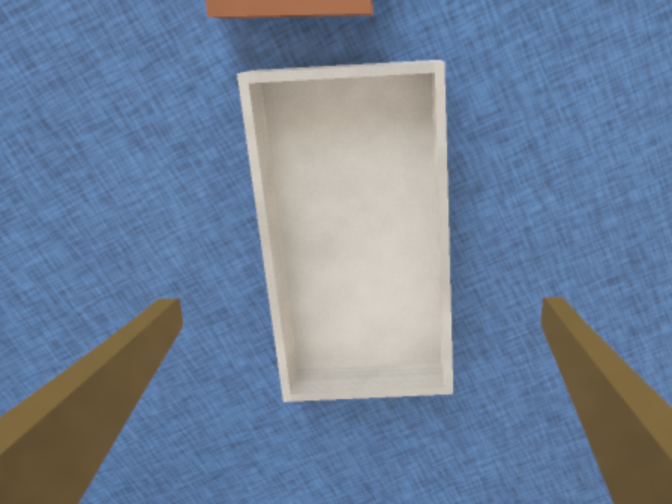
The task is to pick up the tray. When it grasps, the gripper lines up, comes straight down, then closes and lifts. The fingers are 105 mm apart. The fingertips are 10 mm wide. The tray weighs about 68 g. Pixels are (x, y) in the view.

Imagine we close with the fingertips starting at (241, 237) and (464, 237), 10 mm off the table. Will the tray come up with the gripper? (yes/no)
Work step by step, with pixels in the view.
Way in: clear.
The fingers overlap it by 13 mm from their tips.
Width at the pads: 83 mm
Once gripped, the pads press on it head-on.
Weight: about 68 g
Center of mass: (358, 236), 4 mm horizontally from the middle of where it's gripped
The pads can hold that.
Answer: yes
